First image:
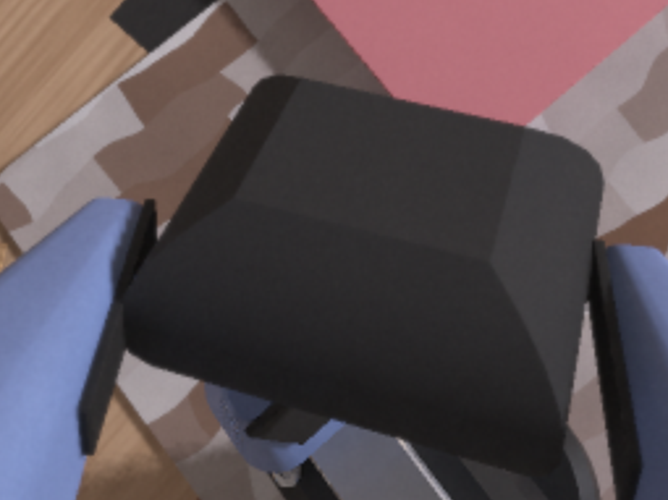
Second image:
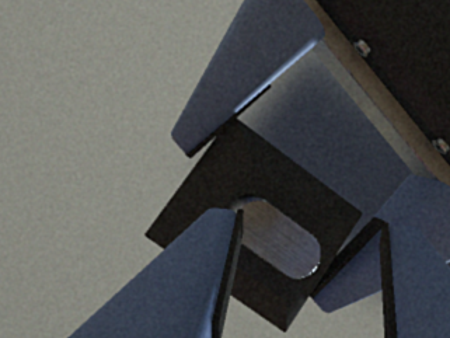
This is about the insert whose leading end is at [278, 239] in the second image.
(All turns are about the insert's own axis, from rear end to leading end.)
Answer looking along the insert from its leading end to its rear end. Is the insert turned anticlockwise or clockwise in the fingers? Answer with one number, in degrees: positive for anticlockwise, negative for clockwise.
+12.4
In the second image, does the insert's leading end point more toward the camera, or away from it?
Toward
